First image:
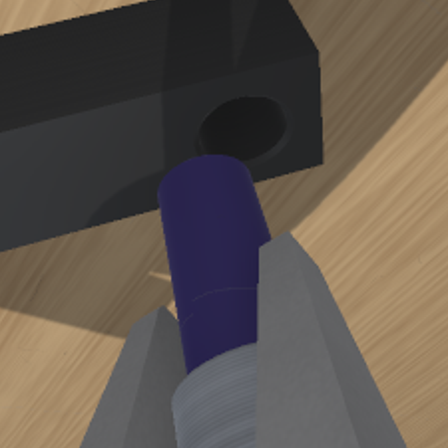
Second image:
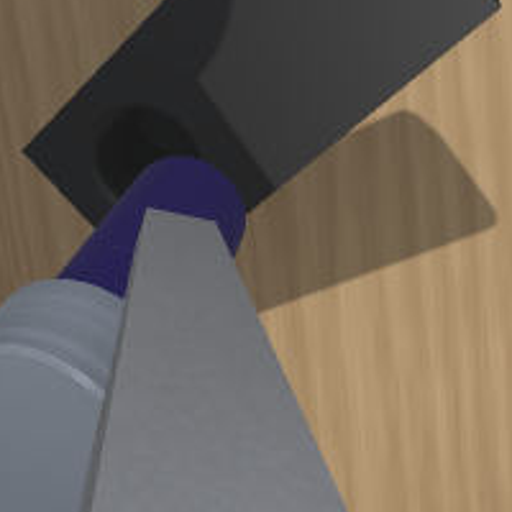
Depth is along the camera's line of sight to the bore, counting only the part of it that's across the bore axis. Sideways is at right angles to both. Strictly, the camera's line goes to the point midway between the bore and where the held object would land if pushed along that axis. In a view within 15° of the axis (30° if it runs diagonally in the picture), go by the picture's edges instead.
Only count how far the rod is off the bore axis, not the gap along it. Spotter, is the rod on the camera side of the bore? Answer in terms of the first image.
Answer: Yes
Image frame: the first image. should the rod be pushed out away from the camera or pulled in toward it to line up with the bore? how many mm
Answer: pushed out away from the camera, 9.0 mm
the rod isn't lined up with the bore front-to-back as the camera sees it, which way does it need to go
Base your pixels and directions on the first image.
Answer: back, away from the camera
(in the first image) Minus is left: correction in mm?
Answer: 11.1 mm
